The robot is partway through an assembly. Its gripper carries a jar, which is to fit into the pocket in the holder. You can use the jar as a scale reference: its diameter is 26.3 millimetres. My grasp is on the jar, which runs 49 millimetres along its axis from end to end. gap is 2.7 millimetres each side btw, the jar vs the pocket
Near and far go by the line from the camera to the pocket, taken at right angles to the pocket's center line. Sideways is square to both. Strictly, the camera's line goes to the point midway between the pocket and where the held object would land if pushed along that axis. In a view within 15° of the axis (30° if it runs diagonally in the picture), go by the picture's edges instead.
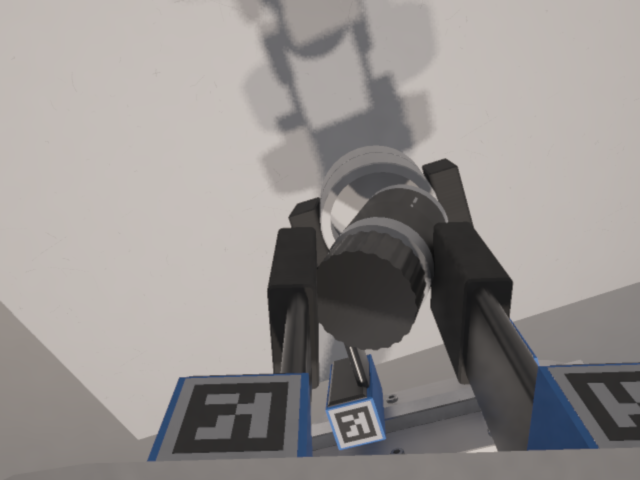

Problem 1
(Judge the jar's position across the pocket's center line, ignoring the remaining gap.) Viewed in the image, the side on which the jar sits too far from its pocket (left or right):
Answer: Right
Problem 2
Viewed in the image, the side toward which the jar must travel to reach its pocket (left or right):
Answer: Left
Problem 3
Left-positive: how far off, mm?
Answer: -6.6 mm
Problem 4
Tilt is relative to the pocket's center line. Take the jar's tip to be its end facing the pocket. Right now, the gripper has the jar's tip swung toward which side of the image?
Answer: Right
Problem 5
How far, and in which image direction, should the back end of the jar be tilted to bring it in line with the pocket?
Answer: 19° to the right
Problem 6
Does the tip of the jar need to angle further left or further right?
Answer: Further left
